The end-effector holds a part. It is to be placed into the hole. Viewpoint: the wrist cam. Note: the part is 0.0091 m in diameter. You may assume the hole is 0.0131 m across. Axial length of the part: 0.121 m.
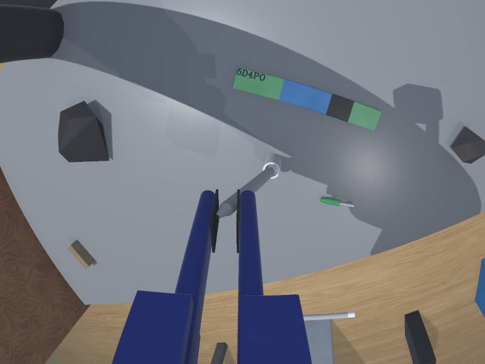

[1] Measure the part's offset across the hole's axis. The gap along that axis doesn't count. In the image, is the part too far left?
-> No
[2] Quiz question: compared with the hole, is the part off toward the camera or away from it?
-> Toward it
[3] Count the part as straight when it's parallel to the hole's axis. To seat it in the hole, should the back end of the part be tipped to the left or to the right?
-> right
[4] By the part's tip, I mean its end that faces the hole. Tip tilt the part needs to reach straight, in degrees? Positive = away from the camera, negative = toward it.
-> -2°
